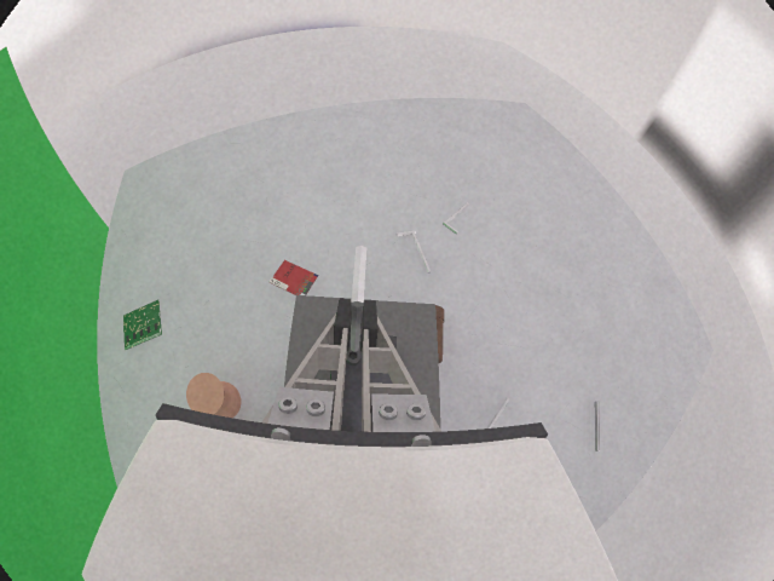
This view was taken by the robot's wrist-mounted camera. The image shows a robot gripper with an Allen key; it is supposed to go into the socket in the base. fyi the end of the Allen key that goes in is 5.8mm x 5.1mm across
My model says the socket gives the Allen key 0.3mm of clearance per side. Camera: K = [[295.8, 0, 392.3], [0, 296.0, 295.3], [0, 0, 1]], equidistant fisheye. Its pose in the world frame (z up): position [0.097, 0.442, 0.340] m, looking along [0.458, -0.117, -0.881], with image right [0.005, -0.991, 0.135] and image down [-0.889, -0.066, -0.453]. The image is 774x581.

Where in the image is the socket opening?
[353, 355]
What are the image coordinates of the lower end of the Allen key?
[354, 347]
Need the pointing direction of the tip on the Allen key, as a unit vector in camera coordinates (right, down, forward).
[-0.13, 0.45, 0.88]
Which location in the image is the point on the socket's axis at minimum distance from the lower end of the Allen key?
[353, 350]
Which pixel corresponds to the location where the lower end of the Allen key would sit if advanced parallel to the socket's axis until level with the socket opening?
[354, 352]
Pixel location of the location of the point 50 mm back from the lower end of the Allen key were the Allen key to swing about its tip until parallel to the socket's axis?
[356, 318]
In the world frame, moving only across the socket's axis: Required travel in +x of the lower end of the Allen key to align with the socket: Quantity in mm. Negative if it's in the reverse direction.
-1.8
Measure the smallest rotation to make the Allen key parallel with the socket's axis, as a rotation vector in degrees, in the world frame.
[0, 0, 0]
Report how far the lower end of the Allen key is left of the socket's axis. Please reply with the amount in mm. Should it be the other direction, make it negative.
-0.8
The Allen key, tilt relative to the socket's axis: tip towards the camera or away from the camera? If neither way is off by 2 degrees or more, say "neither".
neither
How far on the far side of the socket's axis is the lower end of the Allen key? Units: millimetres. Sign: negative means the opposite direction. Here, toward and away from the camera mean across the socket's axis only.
1.8
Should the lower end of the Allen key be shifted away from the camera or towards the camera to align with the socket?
towards
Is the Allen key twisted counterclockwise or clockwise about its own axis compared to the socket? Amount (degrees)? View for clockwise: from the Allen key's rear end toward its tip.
Hard to tell from this view: somewhere between 9 degrees clockwise and 25 degrees counterclockwise. A closer look or another angle would help.
